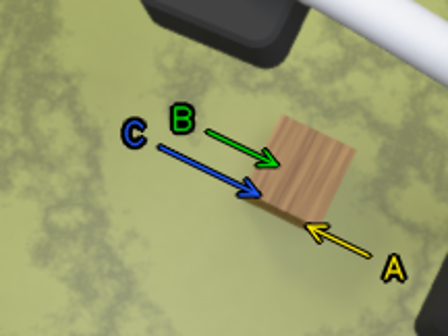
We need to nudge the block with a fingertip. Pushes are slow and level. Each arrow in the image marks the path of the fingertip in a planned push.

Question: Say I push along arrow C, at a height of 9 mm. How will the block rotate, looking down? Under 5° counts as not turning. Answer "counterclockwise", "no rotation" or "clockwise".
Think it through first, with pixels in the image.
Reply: The push goes from (159, 147) to (257, 194).
In the image, it goes mostly right.
The center of mass is at (297, 174).
The push's line passes below the center of mass.
Pushing right, below the center of mass, turns it counterclockwise.
Answer: counterclockwise
